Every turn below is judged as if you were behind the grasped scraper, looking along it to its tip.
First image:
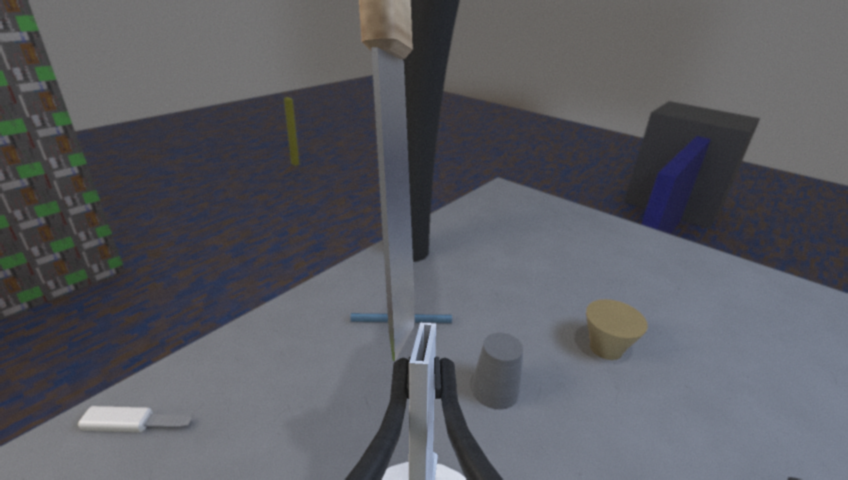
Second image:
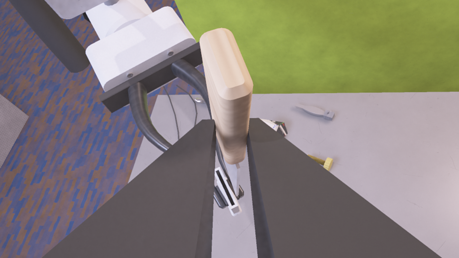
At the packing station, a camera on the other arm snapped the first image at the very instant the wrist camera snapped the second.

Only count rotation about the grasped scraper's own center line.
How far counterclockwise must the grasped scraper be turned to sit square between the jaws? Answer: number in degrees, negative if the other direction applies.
-17.6
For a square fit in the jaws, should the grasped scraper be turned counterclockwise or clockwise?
Clockwise
